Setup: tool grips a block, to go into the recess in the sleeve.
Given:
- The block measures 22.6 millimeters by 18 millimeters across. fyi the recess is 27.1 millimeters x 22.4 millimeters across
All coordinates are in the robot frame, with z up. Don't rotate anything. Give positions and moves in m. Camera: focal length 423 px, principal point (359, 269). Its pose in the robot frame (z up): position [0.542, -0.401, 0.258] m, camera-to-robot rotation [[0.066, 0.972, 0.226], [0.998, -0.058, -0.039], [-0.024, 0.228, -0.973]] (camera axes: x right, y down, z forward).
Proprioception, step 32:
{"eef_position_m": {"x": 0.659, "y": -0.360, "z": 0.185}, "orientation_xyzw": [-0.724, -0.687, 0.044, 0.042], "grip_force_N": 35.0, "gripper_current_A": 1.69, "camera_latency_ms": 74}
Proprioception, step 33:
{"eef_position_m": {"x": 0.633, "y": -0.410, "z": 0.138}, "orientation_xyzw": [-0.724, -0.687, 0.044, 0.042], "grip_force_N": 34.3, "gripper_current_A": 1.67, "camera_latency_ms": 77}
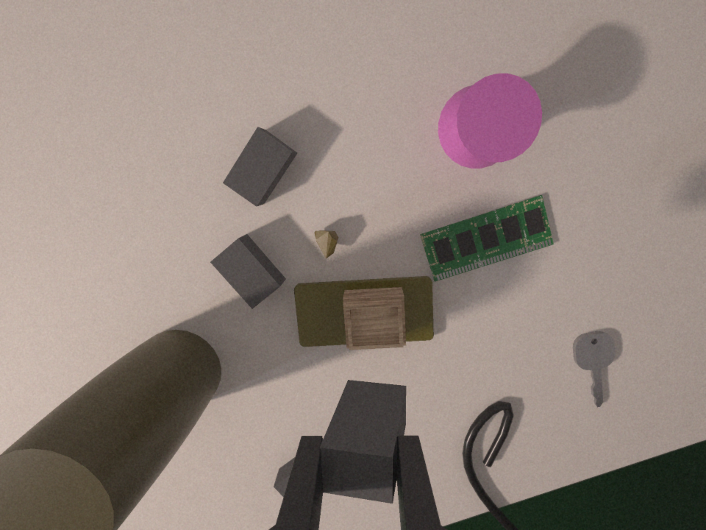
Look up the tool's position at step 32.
{"x": 0.659, "y": -0.360, "z": 0.185}
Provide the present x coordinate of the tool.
0.633 m
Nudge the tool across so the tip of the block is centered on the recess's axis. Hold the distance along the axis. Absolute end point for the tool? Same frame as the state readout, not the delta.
{"x": 0.632, "y": -0.410, "z": 0.138}
